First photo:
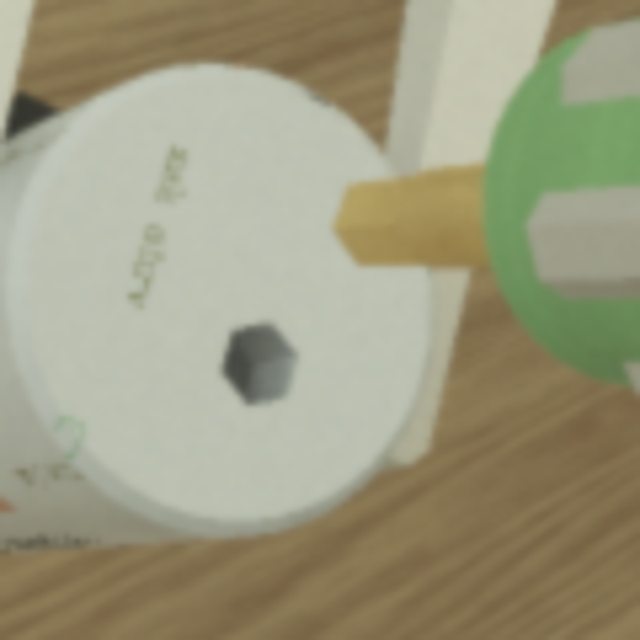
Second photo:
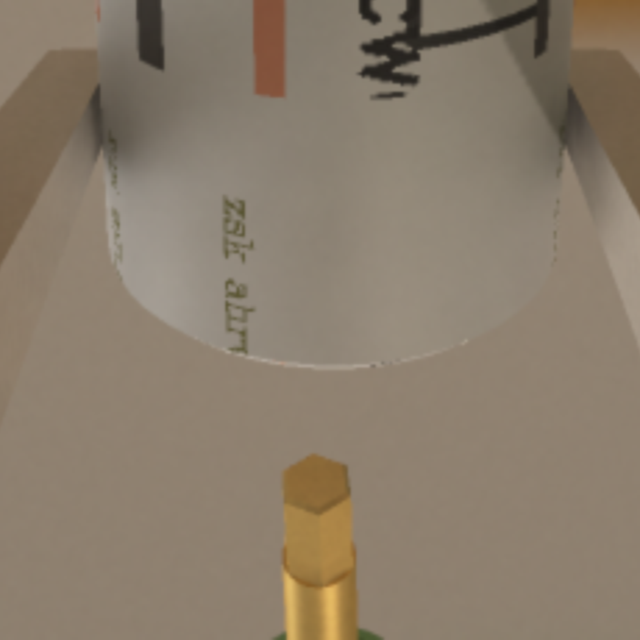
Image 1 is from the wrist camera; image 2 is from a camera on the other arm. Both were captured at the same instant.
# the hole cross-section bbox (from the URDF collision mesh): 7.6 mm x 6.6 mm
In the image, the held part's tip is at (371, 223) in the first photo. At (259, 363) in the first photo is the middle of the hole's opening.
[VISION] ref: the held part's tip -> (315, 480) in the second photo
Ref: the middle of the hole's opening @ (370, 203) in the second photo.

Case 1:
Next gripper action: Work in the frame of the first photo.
Swing the held part's tail end 6° toward the top of the picture, pivoting on its tip. Turn it 2° anticlockwise, as seen from its tail end. Move the held part 8.7 mm toward the bottom of the picture and 0.9 mm further from the camera. Then slide it straight in.
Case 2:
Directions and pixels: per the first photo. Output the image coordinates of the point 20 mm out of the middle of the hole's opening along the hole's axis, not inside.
(373, 340)
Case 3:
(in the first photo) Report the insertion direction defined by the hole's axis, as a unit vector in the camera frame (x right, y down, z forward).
[-0.39, 0.10, 0.92]
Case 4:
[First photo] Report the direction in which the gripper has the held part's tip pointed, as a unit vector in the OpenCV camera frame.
[-0.39, 0.00, 0.92]
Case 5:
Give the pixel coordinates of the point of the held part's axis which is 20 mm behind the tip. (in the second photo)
(321, 624)
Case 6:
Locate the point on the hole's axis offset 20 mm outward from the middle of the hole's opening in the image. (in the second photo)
(367, 380)
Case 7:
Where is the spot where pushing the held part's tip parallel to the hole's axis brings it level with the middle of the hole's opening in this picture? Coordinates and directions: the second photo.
(316, 246)
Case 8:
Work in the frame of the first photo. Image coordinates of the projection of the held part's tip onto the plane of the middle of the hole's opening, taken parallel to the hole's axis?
(225, 265)
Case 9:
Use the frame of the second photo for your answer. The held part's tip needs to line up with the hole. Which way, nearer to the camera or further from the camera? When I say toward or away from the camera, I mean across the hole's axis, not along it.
further
